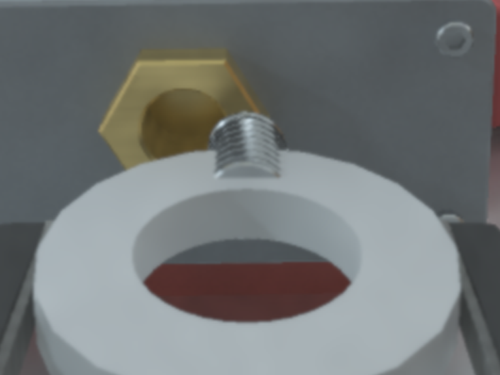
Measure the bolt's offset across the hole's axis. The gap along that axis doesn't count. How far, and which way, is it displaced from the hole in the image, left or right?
8.0 mm right
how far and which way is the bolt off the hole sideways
8.0 mm right
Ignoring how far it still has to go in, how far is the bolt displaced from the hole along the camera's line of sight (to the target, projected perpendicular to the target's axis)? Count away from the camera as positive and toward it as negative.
+1.1 mm
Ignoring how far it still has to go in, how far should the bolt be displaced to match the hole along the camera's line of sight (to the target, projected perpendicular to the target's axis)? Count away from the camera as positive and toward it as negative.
-1.1 mm
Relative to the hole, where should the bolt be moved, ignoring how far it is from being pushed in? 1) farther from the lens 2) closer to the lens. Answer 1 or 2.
2
